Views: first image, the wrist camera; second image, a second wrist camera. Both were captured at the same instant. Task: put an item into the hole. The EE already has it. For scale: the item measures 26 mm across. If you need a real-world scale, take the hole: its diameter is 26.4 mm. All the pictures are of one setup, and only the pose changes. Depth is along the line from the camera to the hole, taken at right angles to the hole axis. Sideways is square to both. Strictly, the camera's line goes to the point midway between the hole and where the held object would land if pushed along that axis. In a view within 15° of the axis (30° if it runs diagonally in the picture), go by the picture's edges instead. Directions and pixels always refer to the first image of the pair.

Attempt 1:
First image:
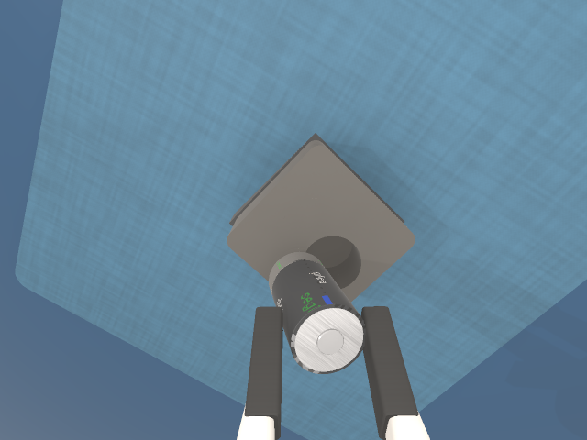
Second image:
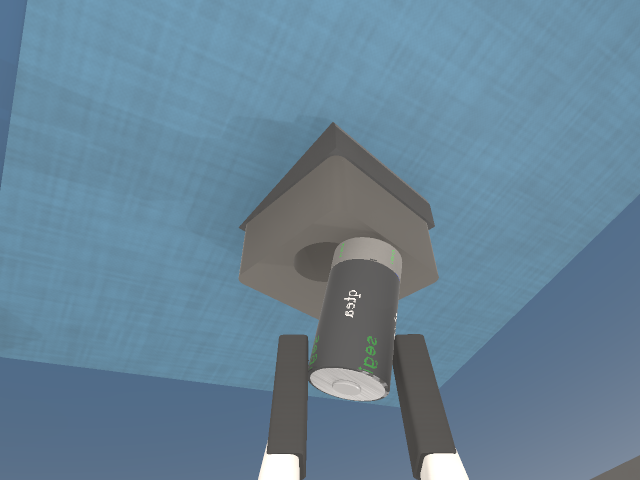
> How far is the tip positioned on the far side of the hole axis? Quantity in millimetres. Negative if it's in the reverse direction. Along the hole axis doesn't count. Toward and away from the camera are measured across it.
3.9
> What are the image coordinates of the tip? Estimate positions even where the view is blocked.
(297,278)
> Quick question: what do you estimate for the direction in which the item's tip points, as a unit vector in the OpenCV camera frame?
[-0.20, -0.26, 0.94]

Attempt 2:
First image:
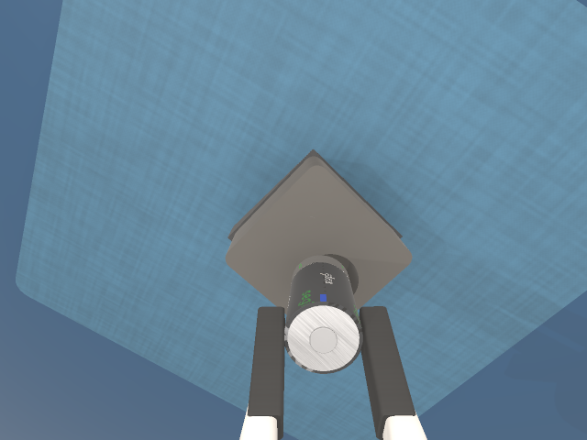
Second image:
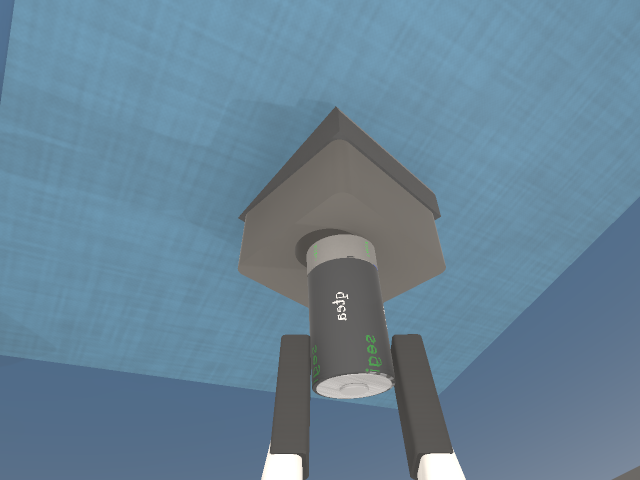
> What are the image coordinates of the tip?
(320,282)
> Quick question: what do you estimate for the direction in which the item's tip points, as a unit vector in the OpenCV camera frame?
[0.05, -0.21, 0.98]

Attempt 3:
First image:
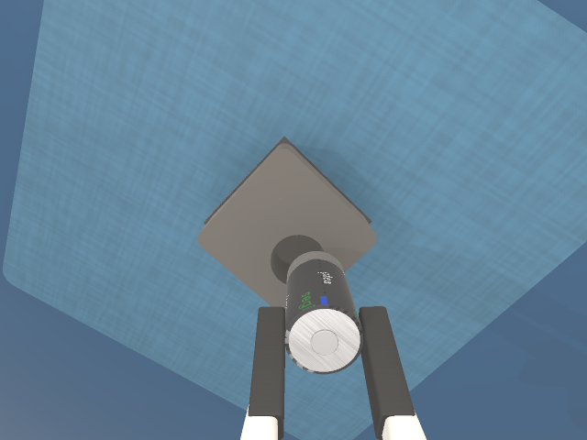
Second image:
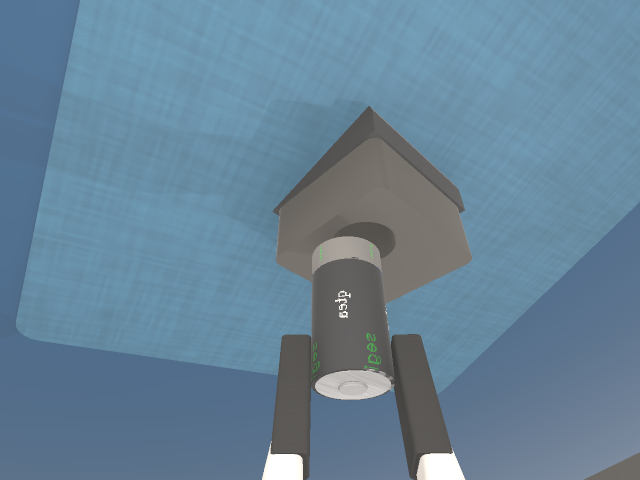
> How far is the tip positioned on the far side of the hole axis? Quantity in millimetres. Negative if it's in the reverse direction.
4.6
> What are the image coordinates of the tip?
(315,277)
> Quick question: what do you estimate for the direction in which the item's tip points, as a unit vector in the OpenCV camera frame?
[0.00, -0.27, 0.96]

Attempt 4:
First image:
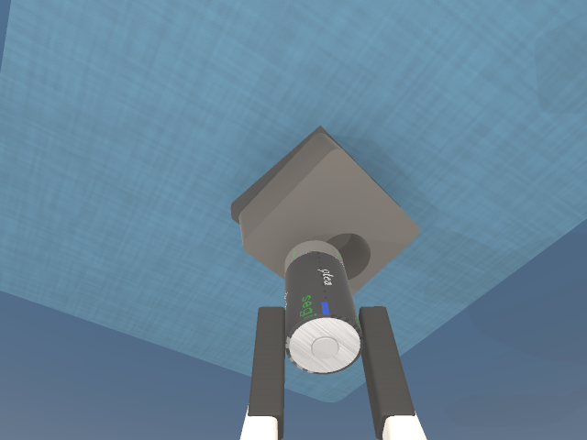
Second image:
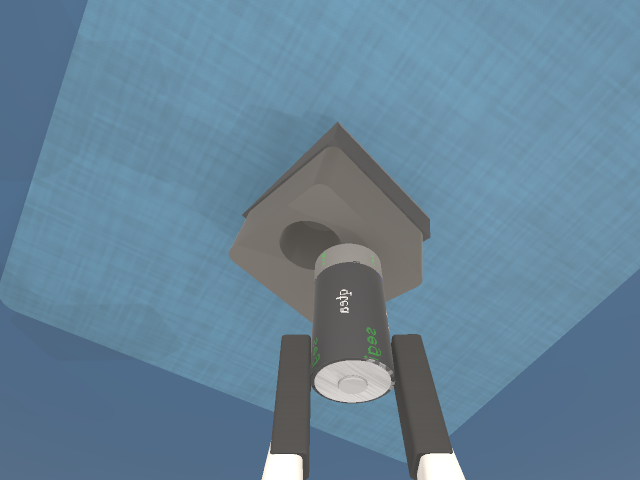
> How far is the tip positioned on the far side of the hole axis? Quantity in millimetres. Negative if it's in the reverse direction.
-9.0
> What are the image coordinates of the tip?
(313,265)
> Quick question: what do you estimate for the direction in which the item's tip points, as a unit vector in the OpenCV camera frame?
[-0.02, -0.42, 0.91]

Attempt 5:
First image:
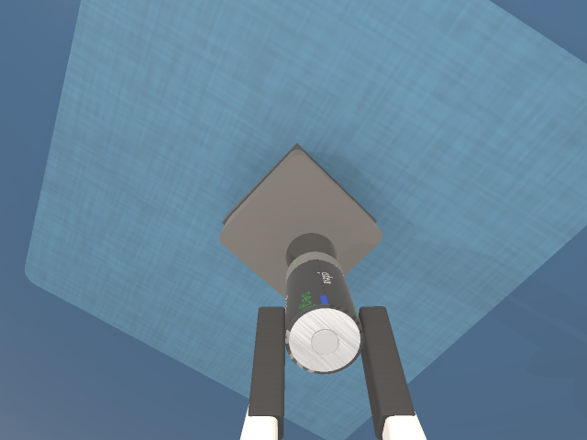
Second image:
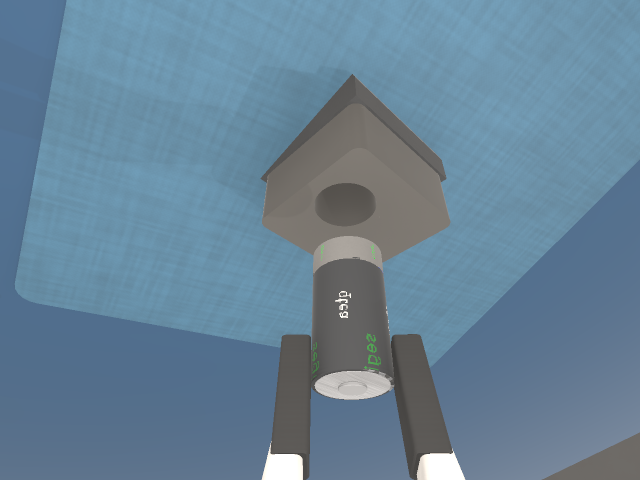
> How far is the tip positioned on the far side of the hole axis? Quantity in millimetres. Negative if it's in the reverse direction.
0.0
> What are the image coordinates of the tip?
(314,278)
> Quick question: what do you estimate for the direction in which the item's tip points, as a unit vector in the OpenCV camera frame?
[-0.01, -0.26, 0.97]
